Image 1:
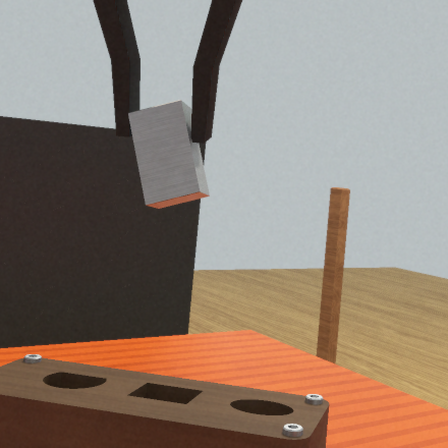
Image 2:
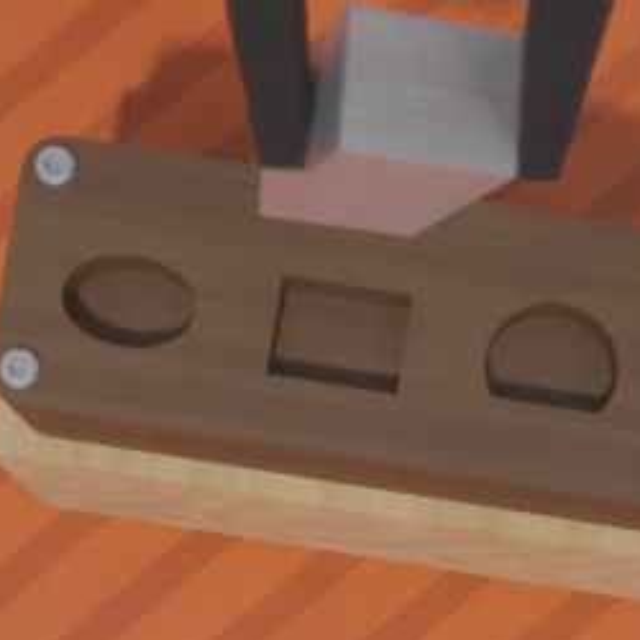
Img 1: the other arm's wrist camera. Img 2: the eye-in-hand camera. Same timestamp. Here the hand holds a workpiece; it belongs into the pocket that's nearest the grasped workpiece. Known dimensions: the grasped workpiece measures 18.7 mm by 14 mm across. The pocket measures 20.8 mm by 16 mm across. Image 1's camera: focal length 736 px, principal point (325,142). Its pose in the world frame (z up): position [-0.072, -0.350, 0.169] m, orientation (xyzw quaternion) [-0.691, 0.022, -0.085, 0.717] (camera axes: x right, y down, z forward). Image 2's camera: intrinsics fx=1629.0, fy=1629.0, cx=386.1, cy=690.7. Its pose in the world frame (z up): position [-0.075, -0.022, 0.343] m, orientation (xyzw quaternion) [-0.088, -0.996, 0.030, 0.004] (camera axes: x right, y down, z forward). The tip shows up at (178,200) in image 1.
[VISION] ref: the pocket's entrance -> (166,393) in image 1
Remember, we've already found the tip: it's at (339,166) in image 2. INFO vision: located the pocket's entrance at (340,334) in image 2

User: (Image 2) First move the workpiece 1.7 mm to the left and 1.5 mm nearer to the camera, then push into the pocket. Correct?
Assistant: Not yet. Tilt the workpiece's top 18° to the left and 9° further from the camera, pivoting on its tip. Turn it 7° clockwise, as seen from its top. Then make that move, and slide it straight in.
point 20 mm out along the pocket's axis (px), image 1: (171,333)
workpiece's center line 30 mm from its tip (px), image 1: (161,116)
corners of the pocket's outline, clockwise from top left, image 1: (127,395), (147,382), (203,390), (186,404)
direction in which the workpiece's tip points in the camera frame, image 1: [0.23, 0.96, -0.18]
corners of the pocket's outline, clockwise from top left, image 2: (283,274), (413,295), (397,394), (266,373)
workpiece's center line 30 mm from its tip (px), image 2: (426,97)
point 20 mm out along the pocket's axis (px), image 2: (336,296)
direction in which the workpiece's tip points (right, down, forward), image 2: [-0.32, -0.08, 0.95]
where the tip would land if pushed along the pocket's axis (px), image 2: (350,324)
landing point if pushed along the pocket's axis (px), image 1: (160,394)
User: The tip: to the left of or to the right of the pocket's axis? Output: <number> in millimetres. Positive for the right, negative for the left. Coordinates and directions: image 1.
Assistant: -1.9
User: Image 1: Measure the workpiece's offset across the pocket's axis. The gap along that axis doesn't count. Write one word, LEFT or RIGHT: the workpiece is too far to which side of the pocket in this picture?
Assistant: LEFT
